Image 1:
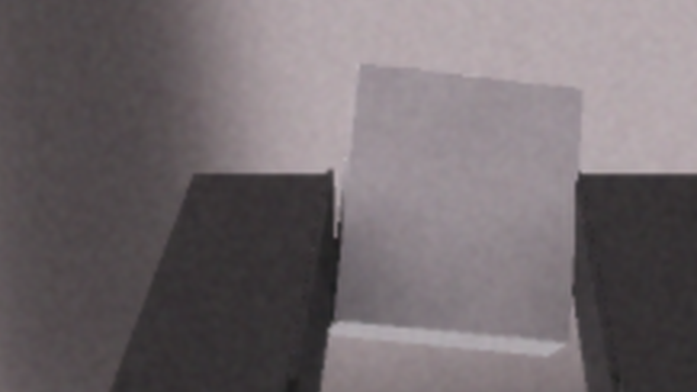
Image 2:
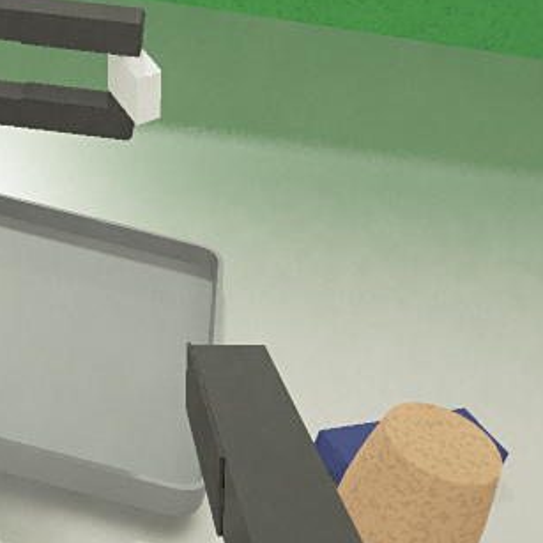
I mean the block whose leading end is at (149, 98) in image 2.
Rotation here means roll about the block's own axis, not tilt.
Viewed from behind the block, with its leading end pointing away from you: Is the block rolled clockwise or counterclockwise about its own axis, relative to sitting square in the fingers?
clockwise
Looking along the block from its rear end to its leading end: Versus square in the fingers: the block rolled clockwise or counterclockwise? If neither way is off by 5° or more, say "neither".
clockwise
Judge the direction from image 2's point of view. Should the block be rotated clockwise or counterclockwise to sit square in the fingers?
clockwise
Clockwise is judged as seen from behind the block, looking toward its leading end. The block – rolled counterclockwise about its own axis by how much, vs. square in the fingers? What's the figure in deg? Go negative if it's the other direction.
-8
